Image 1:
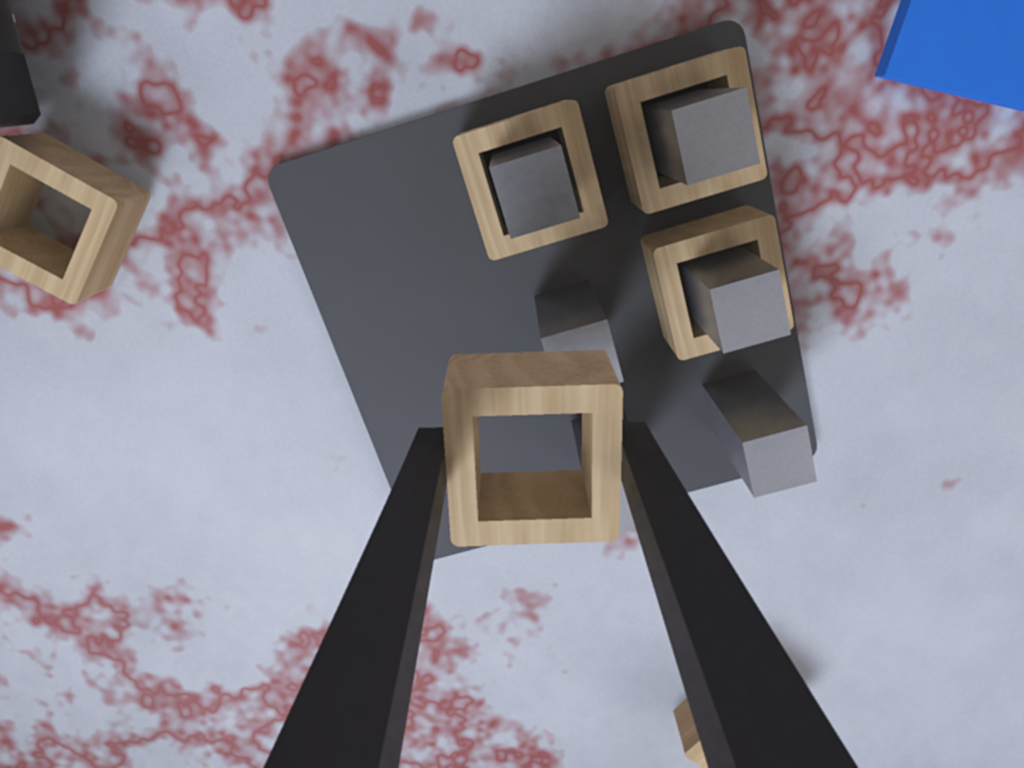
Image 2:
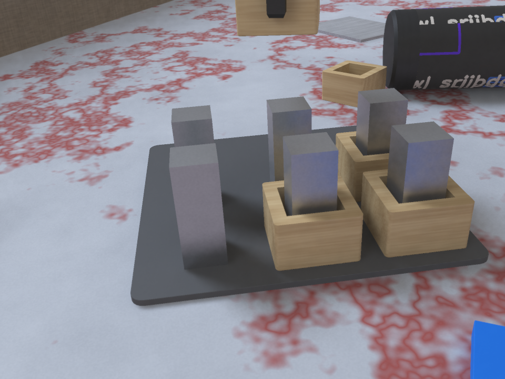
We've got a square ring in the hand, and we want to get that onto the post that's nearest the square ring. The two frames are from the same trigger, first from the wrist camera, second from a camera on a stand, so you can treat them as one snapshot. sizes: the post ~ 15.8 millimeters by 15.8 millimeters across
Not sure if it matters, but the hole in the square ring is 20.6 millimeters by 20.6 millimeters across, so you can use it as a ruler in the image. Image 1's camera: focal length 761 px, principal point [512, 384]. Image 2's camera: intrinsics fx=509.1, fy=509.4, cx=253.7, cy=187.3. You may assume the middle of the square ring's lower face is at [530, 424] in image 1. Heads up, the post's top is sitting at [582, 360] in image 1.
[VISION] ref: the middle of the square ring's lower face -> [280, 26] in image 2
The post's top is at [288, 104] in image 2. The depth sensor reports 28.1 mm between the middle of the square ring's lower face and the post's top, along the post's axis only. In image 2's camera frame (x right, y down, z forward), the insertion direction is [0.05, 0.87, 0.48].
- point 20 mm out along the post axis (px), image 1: [591, 391]
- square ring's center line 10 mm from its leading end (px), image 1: [531, 446]
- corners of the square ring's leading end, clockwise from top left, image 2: [248, 20], [319, 18], [317, 34], [236, 36]
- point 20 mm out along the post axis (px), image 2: [287, 55]
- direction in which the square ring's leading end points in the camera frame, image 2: [0.05, 0.87, 0.48]
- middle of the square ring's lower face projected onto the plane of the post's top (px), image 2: [282, 93]
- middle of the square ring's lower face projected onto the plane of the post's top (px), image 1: [526, 376]

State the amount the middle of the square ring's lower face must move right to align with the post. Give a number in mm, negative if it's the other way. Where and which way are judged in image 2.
2.4

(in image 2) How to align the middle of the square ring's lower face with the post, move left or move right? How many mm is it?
2.4 mm right

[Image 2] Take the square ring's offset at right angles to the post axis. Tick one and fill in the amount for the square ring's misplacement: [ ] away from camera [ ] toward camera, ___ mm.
Away from camera, 13.4 mm

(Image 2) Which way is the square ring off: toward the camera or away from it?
Away from the camera, 13.4 mm.

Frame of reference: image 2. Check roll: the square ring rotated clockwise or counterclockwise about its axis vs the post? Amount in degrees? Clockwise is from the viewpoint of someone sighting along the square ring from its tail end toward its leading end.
15 degrees clockwise

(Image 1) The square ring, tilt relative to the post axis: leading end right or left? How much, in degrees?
0 degrees
